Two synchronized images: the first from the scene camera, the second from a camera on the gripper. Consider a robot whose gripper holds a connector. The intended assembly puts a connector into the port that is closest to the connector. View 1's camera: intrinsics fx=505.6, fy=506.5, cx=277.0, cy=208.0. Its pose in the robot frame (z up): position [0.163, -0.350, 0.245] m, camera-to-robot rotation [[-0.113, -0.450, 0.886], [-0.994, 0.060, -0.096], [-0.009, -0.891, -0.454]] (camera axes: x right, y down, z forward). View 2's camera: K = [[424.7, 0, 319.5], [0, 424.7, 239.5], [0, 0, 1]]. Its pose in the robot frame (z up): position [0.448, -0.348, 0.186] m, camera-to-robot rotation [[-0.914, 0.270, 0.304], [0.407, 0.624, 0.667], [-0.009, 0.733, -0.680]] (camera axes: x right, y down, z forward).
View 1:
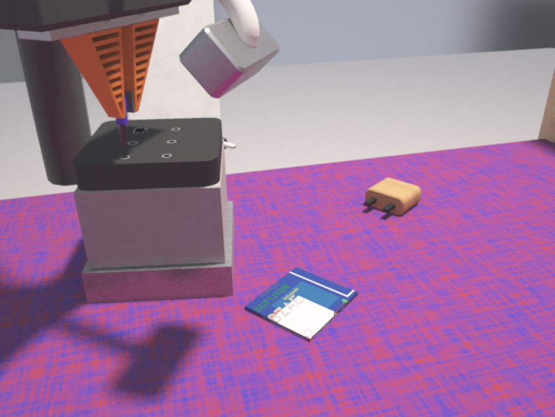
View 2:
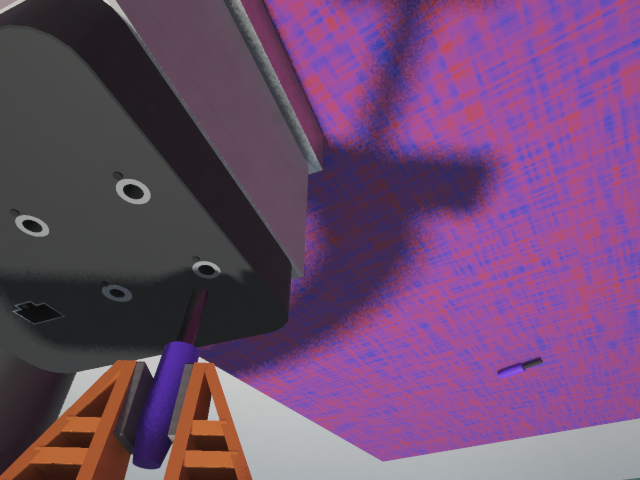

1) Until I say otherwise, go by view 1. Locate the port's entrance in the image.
[124, 157]
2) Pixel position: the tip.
[123, 147]
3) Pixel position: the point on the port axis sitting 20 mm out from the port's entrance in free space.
[120, 130]
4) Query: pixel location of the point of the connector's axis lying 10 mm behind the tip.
[122, 134]
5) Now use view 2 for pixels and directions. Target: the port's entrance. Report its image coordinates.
[206, 269]
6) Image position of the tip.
[201, 290]
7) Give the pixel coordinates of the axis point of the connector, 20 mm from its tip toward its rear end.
[179, 359]
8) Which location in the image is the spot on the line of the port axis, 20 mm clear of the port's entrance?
[190, 334]
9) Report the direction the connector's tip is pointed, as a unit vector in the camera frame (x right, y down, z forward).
[0.04, -0.69, 0.73]
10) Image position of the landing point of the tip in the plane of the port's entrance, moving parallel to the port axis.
[206, 268]
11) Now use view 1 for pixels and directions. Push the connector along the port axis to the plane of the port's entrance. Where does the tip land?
[125, 157]
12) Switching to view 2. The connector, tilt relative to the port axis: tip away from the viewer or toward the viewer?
away
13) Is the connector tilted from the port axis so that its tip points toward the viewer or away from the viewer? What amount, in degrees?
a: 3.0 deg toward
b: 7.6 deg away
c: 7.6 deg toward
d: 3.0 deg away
d
